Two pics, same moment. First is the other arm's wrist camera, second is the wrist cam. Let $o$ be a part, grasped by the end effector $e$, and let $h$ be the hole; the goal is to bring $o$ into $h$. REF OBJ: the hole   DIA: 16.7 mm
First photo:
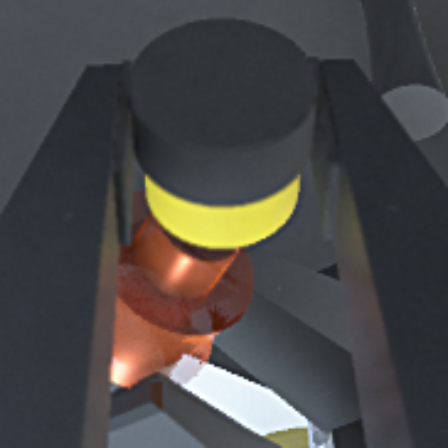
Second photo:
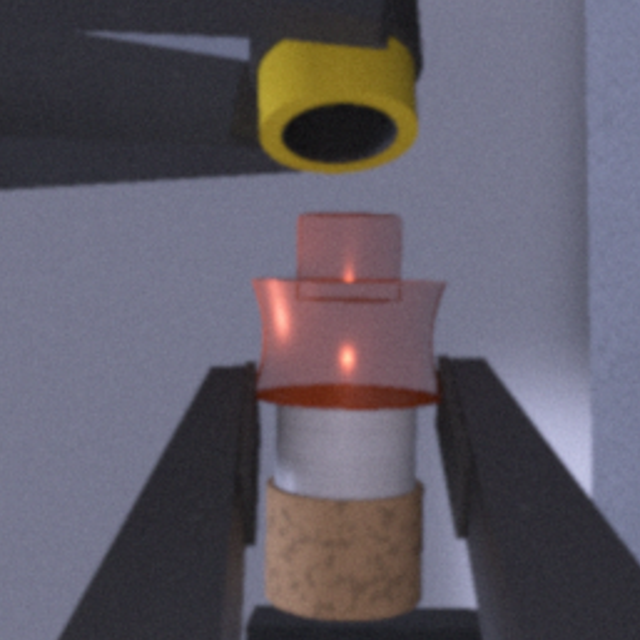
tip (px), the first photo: [199, 223]
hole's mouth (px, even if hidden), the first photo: [222, 183]
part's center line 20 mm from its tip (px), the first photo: [154, 290]
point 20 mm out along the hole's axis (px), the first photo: [221, 257]
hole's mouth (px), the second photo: [339, 135]
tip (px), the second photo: [350, 215]
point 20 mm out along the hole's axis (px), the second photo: [344, 252]
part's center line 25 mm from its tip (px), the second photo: [347, 376]
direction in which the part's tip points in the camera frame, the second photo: [0.02, -1.00, -0.06]
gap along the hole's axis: 12.0 mm
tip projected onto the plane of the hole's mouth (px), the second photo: [346, 147]
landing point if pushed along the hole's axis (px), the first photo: [198, 178]
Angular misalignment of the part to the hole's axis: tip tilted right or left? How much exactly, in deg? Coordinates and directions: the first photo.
24° right
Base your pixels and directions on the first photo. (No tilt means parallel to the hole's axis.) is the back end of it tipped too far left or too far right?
left
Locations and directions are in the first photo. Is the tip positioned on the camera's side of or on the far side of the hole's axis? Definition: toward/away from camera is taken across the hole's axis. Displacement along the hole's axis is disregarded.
far side
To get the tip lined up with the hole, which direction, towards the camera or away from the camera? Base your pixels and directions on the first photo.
towards
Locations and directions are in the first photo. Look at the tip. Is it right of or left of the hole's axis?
left
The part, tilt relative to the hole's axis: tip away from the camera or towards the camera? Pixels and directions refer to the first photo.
away
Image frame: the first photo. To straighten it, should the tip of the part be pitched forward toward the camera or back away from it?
The tip should be pitched forward toward the camera.
